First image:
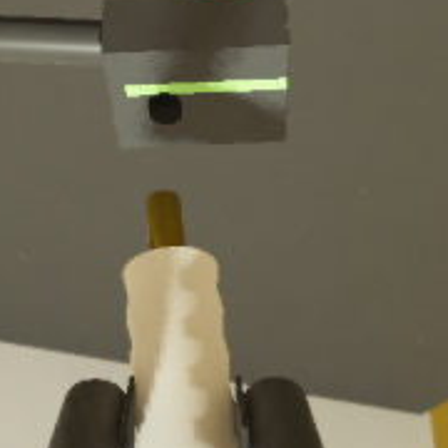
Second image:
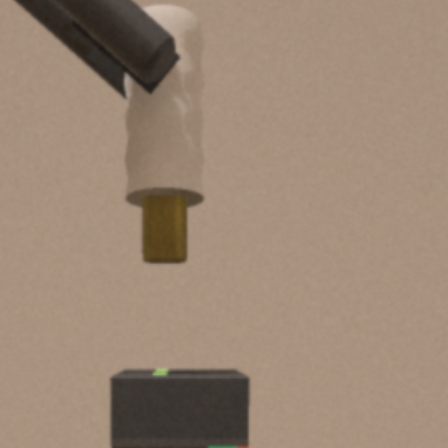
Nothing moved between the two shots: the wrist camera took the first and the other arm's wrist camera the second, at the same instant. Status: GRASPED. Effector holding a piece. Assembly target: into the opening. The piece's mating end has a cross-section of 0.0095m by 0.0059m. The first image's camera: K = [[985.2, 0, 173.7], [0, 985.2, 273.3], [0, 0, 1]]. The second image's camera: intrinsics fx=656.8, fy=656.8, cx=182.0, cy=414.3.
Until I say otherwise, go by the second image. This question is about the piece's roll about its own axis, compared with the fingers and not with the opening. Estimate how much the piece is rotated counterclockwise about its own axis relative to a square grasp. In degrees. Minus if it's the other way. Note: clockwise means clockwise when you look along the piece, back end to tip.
5
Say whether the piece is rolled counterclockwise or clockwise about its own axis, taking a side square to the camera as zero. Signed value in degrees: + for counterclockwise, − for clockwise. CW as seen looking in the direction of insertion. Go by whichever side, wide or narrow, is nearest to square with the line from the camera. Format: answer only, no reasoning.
1
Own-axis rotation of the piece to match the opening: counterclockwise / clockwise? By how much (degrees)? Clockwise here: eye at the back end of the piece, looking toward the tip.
Clockwise, 2°
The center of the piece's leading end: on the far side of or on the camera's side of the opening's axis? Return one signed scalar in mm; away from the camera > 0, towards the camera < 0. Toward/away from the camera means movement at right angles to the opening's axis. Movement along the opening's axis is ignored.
0.2
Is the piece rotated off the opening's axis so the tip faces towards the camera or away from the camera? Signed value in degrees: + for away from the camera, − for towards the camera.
-5
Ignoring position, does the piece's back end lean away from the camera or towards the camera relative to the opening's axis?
Away
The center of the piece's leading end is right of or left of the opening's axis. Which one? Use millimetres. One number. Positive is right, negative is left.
-4.7
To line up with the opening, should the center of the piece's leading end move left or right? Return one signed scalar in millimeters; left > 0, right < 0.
-4.7
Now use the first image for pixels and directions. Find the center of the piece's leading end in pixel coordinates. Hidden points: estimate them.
[163, 204]
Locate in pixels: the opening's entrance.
[165, 108]
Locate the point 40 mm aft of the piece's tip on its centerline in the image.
[186, 430]
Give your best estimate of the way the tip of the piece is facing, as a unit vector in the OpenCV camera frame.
[-0.09, -0.88, 0.47]
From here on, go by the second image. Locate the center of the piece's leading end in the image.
[164, 261]
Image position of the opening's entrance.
[187, 373]
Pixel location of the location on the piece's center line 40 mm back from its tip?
[164, 68]
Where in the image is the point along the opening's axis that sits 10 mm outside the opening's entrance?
[187, 326]
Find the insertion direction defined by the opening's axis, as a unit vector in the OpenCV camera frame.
[0.00, 0.99, 0.11]
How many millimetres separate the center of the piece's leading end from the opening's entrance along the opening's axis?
23.6 mm
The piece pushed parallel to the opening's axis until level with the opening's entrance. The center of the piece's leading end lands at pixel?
[165, 373]
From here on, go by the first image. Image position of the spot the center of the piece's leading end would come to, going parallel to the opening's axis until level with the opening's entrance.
[163, 92]
